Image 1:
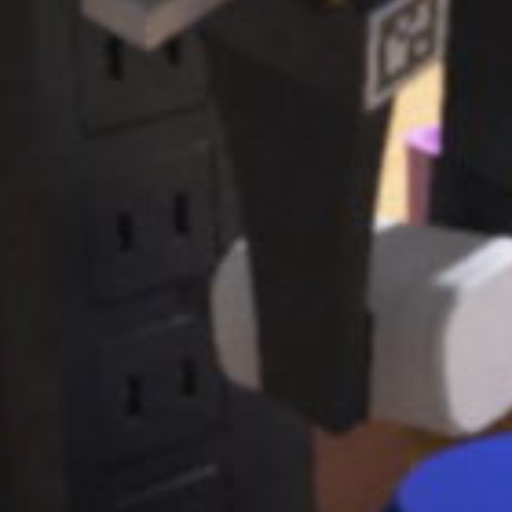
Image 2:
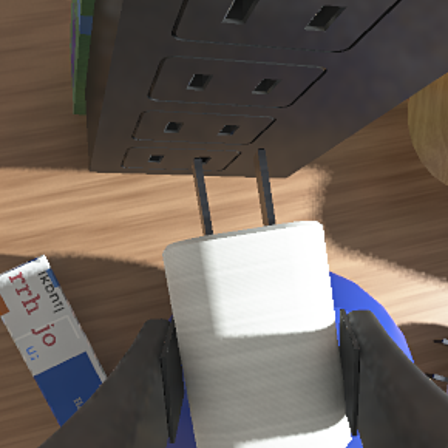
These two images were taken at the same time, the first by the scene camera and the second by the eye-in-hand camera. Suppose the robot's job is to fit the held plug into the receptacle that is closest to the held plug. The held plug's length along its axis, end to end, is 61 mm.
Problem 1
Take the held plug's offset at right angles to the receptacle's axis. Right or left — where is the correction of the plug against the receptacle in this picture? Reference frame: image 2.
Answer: Right

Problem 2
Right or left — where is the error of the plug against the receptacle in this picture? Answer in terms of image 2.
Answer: Left

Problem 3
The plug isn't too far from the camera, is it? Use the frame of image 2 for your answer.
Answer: Yes, it is.

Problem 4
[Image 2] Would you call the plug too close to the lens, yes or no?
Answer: No

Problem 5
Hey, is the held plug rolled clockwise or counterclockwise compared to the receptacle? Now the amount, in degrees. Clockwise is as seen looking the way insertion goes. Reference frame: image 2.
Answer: Counterclockwise, 7°

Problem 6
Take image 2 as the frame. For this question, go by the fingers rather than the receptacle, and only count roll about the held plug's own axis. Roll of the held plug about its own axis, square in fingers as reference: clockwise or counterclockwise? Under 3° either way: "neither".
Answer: Clockwise

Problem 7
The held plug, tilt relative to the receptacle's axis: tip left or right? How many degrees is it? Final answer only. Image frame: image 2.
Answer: Left, 8°
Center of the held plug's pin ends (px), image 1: (200, 279)
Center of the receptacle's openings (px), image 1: (153, 224)
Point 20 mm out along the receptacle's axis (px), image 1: (232, 246)
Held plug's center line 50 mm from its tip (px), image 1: (444, 328)
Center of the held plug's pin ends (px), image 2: (227, 156)
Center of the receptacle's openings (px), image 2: (233, 84)
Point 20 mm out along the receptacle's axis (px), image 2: (235, 197)
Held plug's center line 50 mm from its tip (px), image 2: (266, 402)
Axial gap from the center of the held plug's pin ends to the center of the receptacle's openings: 10.8 mm
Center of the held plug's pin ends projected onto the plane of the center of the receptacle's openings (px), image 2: (225, 98)
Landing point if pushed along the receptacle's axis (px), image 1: (158, 267)

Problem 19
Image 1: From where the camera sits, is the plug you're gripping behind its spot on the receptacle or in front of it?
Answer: Behind
